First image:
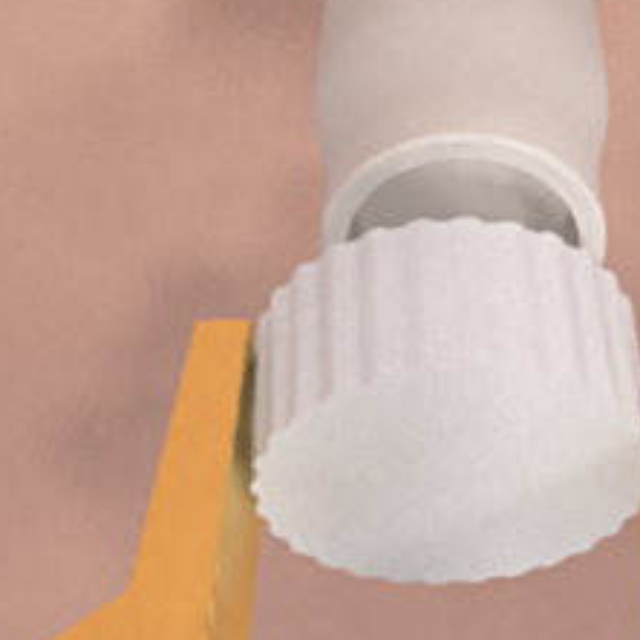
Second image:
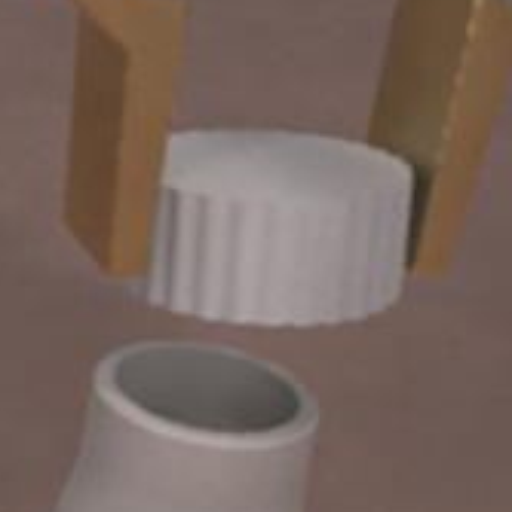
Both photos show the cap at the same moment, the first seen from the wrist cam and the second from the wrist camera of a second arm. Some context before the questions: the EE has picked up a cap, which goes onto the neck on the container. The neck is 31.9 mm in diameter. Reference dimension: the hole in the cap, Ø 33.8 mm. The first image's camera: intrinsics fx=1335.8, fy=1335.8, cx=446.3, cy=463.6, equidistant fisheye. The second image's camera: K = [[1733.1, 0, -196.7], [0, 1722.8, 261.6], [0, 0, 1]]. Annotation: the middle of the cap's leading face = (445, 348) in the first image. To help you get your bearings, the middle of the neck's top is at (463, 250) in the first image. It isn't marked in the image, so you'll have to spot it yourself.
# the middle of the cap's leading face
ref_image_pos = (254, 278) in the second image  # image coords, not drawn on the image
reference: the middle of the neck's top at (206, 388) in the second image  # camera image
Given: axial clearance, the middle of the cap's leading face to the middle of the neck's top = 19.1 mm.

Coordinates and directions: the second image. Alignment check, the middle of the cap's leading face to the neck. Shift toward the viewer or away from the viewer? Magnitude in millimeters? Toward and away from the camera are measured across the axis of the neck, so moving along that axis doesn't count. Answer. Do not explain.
Away, 3 mm
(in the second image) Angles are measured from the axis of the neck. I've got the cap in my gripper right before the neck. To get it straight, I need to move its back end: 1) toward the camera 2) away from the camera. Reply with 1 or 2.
1
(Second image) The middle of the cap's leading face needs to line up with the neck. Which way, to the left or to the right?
Left
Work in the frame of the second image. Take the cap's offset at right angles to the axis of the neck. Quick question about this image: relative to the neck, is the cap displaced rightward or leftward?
It's displaced rightward.
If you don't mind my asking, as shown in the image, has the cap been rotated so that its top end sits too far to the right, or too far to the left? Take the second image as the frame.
Its top end sits 6.1° too far to the left.
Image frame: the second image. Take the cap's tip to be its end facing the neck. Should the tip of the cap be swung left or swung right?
It should be swung left.
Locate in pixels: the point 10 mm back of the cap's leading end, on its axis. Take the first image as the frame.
(451, 431)
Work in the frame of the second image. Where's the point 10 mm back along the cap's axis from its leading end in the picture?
(260, 208)
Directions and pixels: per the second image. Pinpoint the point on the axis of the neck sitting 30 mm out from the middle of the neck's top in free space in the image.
(243, 193)
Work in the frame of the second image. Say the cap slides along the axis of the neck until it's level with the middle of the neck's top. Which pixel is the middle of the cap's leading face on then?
(230, 401)
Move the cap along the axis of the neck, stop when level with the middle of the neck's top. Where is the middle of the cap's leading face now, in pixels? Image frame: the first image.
(445, 223)
